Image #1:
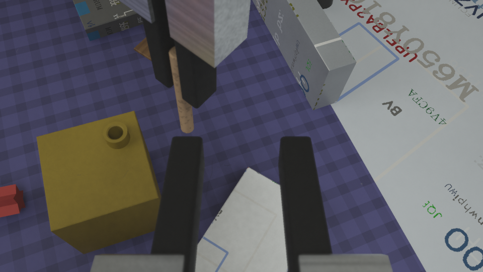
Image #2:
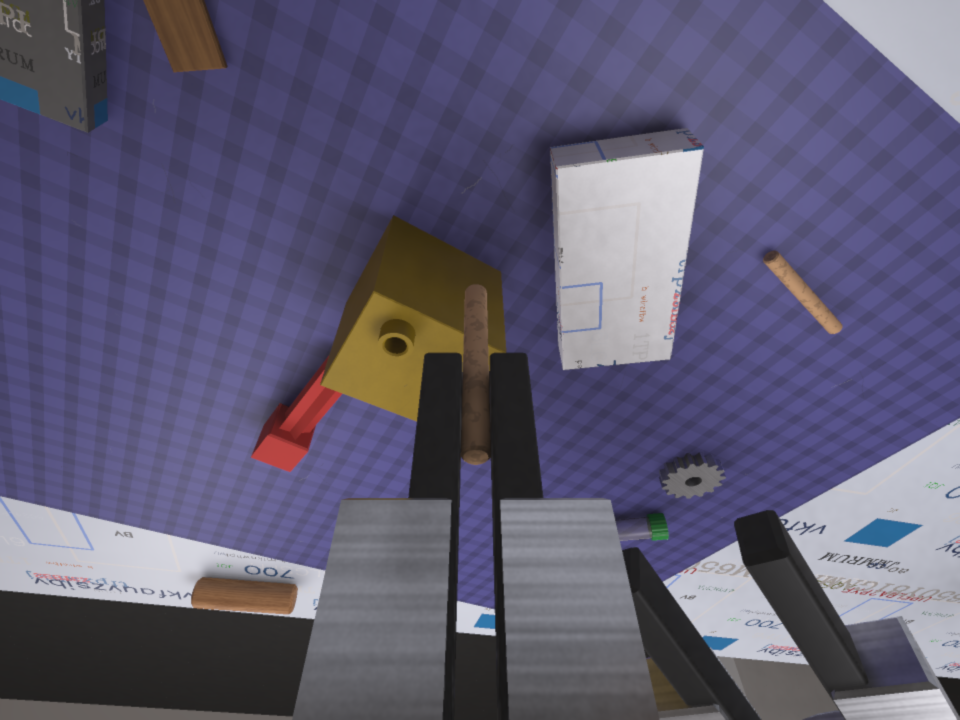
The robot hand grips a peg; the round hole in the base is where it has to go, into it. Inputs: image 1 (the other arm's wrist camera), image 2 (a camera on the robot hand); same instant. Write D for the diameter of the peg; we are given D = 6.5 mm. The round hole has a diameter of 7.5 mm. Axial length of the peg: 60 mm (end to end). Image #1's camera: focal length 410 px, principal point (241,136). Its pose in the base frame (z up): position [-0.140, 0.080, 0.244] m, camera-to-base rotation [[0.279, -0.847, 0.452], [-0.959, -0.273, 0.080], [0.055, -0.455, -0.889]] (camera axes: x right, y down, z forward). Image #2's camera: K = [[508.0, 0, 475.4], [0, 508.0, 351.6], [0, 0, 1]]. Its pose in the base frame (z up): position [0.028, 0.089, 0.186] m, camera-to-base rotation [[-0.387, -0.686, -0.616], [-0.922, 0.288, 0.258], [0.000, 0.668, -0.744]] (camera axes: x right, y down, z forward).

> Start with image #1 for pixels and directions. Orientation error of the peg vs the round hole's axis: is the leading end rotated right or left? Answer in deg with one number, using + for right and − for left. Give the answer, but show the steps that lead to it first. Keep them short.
Leading end at (187,128)
20 mm back along its center line: (184,107)
If it were straight, that would be at (184,107)
The difference has a component of 0.0 px right
At about 2.21 px/mm, that's 0.0 / 2.21 = 0.0 mm
Its tail end leans asin(0.0 / 20) = 0° that way
So: 0
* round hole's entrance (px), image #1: (115,132)
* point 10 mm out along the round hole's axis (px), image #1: (110,122)
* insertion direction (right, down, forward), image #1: [-0.06, 0.46, 0.89]
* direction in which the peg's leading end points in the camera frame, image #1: [-0.06, 0.46, 0.89]
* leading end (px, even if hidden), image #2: (475,292)
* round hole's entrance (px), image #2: (395,346)
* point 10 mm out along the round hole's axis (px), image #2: (391,367)
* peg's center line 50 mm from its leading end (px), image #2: (475,422)
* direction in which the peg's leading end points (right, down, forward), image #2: [0.00, -0.67, 0.74]
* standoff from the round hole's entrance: 2.8 mm
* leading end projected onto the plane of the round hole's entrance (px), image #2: (475,286)
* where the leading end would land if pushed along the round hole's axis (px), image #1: (187,130)
